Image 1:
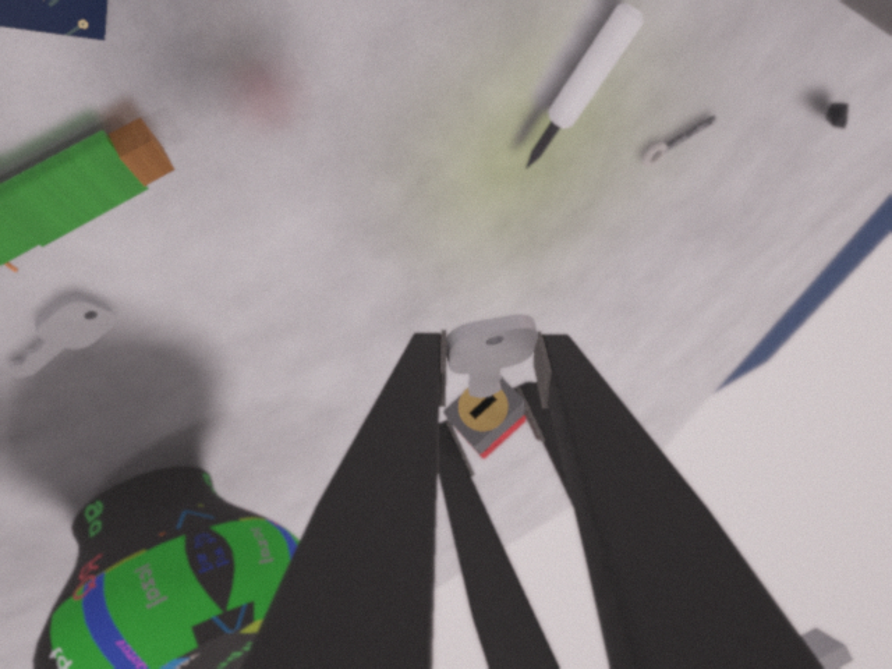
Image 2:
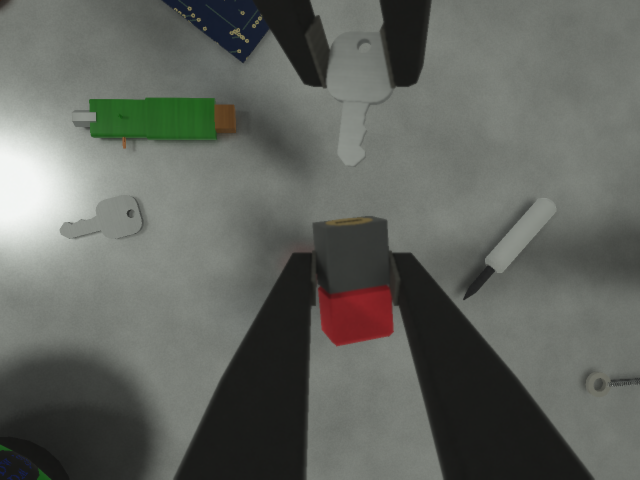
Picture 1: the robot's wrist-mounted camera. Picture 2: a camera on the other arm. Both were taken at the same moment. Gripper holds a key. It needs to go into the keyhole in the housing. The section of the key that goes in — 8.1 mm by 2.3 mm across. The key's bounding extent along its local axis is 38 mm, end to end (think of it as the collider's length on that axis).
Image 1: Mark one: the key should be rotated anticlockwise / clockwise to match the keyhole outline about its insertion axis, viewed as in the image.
anticlockwise
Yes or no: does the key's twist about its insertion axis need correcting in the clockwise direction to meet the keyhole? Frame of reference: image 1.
No
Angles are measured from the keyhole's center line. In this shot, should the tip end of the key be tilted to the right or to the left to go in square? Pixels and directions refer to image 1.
It should be tilted to the right.
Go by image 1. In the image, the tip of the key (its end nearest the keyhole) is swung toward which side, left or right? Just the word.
left
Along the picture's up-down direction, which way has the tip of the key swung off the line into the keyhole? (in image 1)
Downward
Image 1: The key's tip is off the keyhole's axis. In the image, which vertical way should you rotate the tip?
Up
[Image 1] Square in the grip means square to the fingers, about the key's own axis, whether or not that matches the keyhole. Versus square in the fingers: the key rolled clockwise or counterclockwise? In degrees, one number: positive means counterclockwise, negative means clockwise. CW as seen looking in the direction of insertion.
12
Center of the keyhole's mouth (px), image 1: [483, 406]
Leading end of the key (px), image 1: [483, 392]
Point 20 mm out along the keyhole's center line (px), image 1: [476, 391]
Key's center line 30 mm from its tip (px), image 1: [491, 341]
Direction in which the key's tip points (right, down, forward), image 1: [0.00, 0.45, 0.89]
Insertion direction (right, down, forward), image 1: [0.14, 0.29, 0.95]
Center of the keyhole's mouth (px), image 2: [348, 221]
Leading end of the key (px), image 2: [350, 166]
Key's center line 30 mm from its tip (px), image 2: [363, 61]
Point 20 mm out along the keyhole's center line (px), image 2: [343, 153]
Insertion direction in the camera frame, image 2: [0.08, 0.98, 0.17]
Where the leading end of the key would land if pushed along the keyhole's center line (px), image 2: [354, 221]
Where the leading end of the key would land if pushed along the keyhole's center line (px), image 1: [488, 404]
